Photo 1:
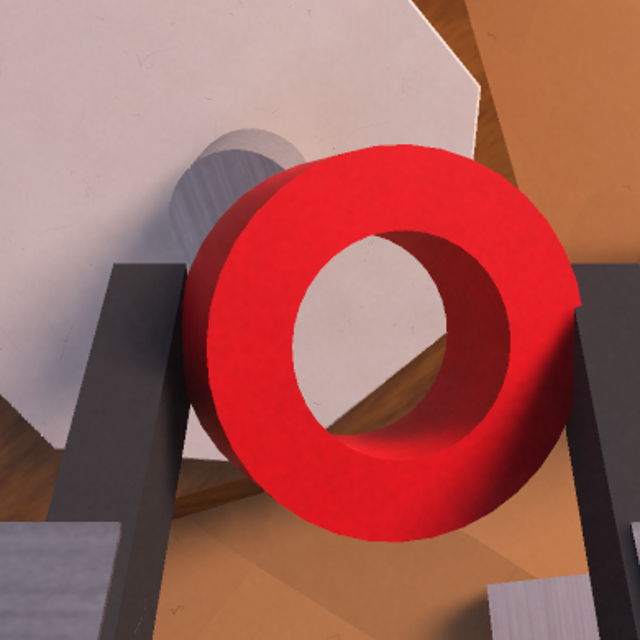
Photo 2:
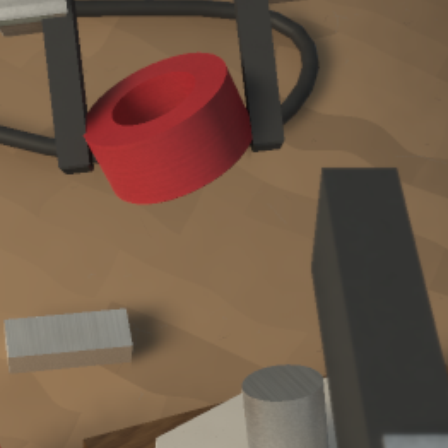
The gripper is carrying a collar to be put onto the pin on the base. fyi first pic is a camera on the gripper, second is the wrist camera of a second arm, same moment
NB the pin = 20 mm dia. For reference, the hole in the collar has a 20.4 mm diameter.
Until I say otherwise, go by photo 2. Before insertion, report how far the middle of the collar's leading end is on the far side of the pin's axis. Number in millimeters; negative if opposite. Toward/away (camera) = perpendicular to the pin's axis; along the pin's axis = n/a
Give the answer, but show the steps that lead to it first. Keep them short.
Photo 2: leading end at (182, 156), pin at (282, 382)
Photo 1: leading end at (352, 334), pin at (237, 218)
Let g be the gap along the axis, d the offset away from photo 2's camera, and s the offset to the right in photo 2
s ≈ -17.7 mm
In photo 2 it looks 53.2 mm out along the axis: 0.9 g + 0.45 d + 0.01 s = 53.2
In photo 1 it looks 4.8 mm out along the axis: 0.22 g + 0.86 d + 0.45 s = 4.8
Solving: g = 59.5 mm, d = -0.4 mm
Final answer: -0.4
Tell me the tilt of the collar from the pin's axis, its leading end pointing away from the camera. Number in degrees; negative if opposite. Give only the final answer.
13
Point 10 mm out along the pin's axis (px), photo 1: (230, 232)
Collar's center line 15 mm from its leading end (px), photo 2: (155, 102)
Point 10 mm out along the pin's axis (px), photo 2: (278, 345)
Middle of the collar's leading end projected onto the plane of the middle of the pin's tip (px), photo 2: (210, 390)
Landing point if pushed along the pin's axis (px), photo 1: (359, 218)
